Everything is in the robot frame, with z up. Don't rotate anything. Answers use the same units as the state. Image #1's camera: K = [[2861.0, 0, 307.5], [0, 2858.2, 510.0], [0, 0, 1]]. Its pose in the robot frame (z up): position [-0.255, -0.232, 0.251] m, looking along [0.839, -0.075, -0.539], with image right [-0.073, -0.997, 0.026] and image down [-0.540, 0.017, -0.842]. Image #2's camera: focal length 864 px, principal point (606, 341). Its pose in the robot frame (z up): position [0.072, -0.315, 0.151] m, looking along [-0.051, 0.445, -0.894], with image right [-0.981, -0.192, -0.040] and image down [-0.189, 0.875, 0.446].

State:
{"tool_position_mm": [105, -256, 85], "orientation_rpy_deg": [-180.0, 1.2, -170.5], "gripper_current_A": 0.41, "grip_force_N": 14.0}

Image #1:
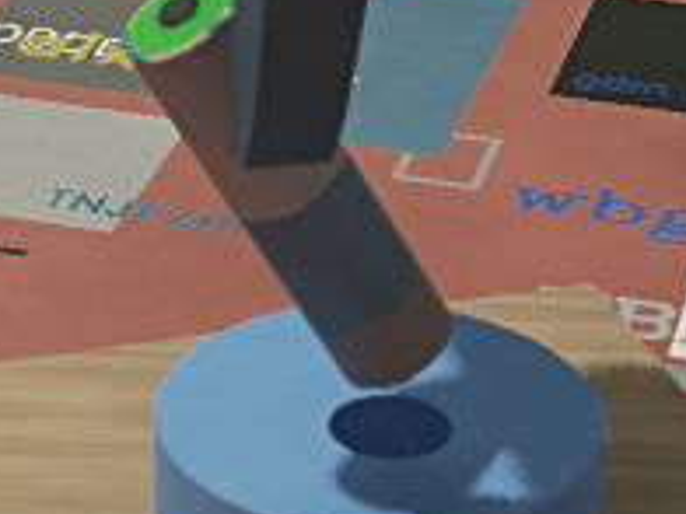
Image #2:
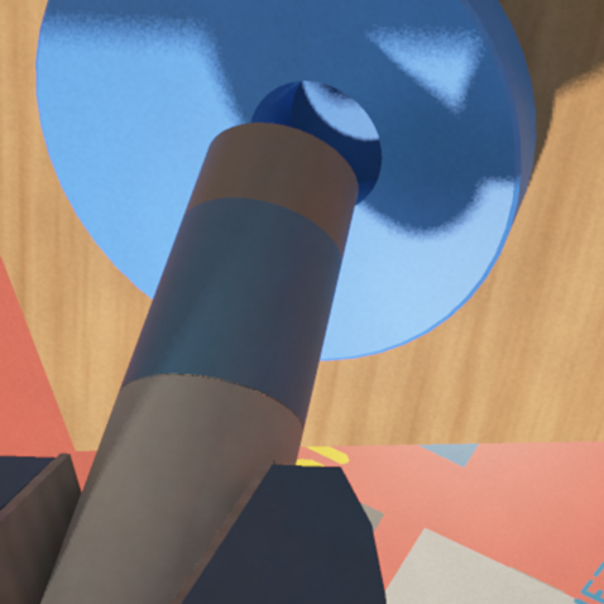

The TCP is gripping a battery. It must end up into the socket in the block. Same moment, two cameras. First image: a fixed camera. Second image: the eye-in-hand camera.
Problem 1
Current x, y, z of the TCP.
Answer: [105, -256, 85]

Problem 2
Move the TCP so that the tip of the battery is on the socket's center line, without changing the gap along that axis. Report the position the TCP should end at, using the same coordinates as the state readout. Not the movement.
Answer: [106, -255, 85]

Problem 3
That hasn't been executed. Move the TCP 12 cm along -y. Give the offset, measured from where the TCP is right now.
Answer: [0, -120, 0]
